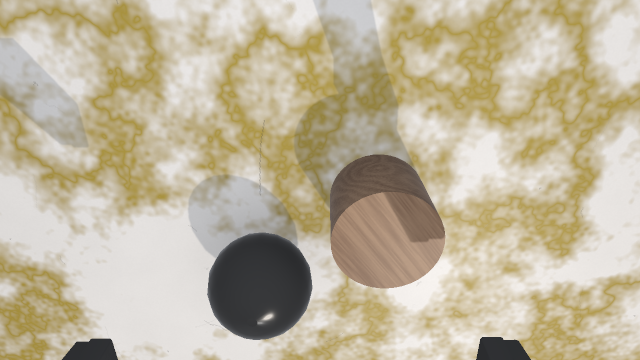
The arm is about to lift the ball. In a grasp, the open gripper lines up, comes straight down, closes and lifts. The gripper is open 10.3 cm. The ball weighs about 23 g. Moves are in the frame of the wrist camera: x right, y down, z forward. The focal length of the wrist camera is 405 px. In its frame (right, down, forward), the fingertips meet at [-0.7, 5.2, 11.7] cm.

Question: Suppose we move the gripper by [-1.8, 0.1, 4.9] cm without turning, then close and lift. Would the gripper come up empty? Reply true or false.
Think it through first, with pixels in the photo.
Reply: Open fingertips: [134, 309] and [384, 308]
Their height above the table: 2.5 cm
Way in: clear.
The fingers overlap it by 1.7 cm from their tips.
Width at the pads: 4.0 cm
Once gripped, the pads press on it about 15° from head-on.
Weight: about 23 g
Center of mass: [260, 284], 0.9 cm horizontally from the middle of where it's gripped
The pads can hold that.
Answer: false

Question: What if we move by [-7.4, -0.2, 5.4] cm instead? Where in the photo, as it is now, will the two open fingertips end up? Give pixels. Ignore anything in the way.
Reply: [8, 298] and [249, 296]
